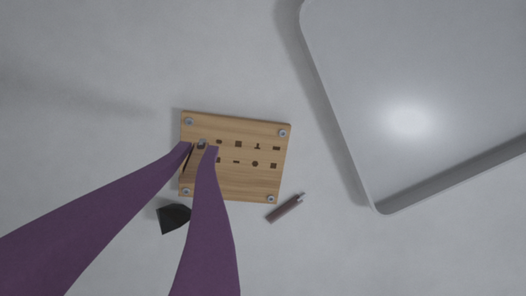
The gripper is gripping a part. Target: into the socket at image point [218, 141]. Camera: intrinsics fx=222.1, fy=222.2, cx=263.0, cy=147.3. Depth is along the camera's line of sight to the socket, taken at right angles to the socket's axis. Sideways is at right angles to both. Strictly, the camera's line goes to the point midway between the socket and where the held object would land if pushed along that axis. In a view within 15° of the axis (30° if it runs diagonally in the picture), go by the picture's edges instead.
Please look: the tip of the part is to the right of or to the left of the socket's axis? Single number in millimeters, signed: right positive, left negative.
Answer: -8.6

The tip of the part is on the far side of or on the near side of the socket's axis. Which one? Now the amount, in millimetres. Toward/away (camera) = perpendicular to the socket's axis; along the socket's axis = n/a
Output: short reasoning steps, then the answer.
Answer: Tip at [203, 140], socket at [218, 141]
Gap along the axis ≈ 26.5 mm
Pushed straight in, it lands at [210, 128]
Its miss has a component of 8.1 px to the near side
Scale that way ≈ 1.45 px/mm
Offset = 8.1 / 1.45 = 5.6 mm
Answer: 5.6 mm to the near side

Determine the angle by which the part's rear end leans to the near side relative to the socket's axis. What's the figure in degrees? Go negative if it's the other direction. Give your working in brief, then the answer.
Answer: If it were straight, the part would be seen about 20° from end-on
It's seen about 26° from end-on
Its rear end leans 26 - 20 = 6° to the far side, so its tip points to the near side
Answer: -6

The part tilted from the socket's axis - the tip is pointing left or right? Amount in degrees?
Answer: 4° left

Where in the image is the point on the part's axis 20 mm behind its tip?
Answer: [196, 158]

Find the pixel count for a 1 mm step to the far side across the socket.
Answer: 1.4

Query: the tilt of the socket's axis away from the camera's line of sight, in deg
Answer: 18

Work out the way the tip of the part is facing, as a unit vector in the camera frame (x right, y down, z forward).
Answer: [-0.09, -0.45, 0.89]

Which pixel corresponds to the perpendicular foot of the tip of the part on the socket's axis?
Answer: [213, 155]

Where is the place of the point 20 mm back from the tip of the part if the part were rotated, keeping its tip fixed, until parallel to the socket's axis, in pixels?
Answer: [195, 153]

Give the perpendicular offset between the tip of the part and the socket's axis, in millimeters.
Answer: 10.2
